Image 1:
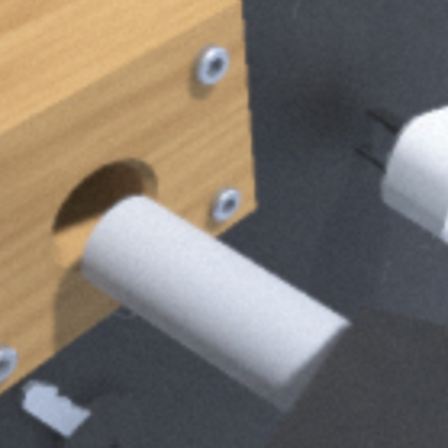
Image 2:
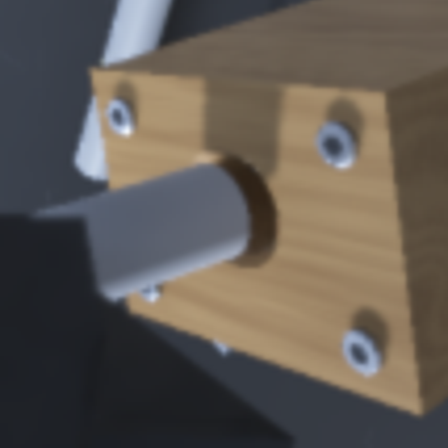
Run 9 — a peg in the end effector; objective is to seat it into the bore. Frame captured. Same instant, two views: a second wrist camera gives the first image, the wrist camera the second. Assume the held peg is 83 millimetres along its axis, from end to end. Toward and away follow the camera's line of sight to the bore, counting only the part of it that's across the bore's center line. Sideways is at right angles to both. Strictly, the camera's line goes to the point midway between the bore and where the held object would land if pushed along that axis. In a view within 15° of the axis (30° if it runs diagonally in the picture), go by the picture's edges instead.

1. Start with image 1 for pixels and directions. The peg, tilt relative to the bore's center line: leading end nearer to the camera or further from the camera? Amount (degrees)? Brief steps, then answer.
If it were straight, the peg would be seen about 54° from end-on
It's seen about 59° from end-on
Its rear end leans 59 - 54 = 5° further from the camera, so its leading end points nearer to the camera
=> Nearer, 5°
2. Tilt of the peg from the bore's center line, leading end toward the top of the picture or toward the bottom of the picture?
Down
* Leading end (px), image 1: x=120, y=240
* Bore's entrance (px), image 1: x=106, y=215
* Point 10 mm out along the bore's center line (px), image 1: x=168, y=262
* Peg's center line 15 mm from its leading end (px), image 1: x=227, y=309
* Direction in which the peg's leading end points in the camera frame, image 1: [-0.84, -0.45, 0.30]
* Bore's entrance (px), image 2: x=230, y=208
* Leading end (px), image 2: x=215, y=209
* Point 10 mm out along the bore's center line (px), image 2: x=166, y=237
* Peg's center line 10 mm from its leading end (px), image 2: x=143, y=233
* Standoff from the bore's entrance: 3.1 mm
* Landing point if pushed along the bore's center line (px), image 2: x=234, y=201
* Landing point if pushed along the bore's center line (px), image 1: x=101, y=225
